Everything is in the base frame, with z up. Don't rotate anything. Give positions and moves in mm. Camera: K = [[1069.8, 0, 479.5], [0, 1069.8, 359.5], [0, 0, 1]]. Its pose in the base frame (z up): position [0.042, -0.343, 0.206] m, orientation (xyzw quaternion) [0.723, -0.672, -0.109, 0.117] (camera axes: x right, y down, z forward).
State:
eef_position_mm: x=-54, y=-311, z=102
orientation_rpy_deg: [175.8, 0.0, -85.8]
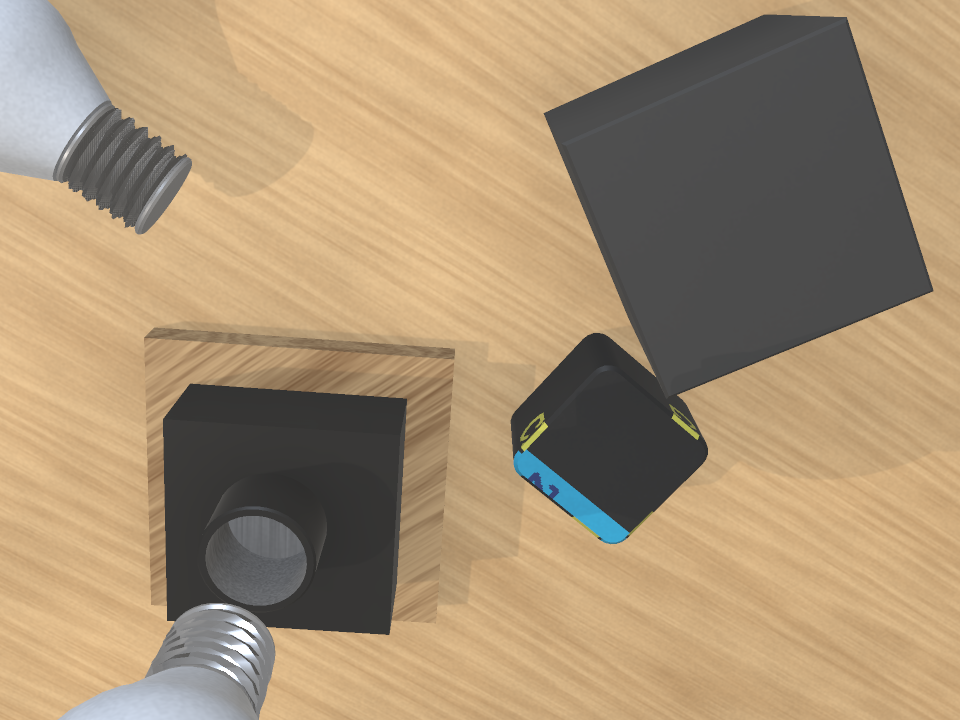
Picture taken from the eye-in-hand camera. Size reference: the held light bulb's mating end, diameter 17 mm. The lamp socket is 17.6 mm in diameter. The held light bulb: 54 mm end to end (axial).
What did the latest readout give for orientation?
[175.8, 0.0, -85.8]
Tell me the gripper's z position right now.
102
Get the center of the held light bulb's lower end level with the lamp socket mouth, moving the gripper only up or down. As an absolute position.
x=-54, y=-311, z=75
